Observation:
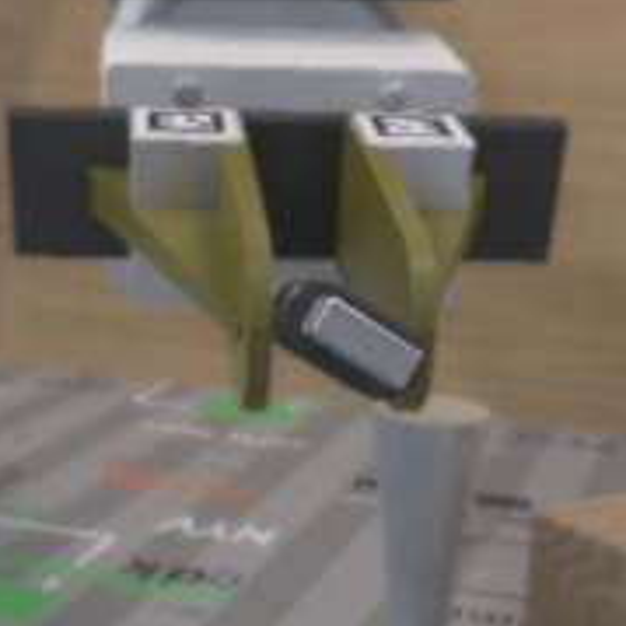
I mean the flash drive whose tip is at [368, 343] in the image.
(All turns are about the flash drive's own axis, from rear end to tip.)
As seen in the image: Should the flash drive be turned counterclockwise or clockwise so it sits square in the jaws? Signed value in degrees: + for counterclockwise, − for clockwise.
31.1
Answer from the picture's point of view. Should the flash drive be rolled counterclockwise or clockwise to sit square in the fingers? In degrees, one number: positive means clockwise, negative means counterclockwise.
-31.1
